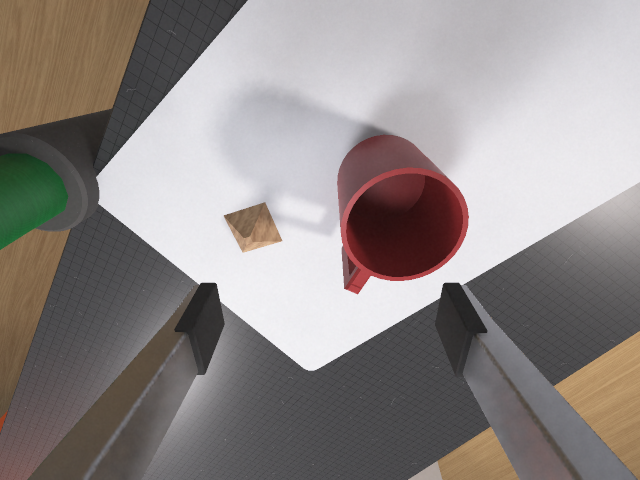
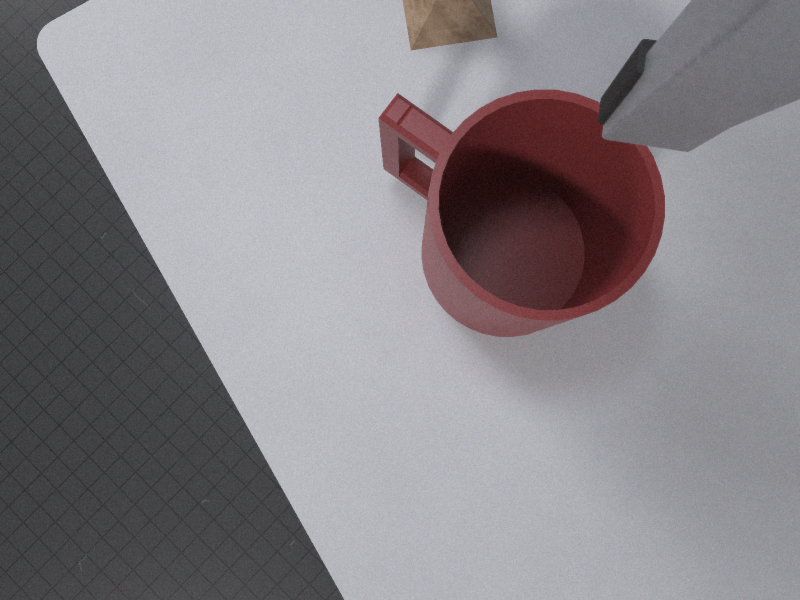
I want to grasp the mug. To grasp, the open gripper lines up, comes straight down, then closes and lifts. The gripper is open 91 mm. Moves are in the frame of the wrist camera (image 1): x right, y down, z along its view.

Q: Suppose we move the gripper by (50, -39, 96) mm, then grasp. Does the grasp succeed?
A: Yes
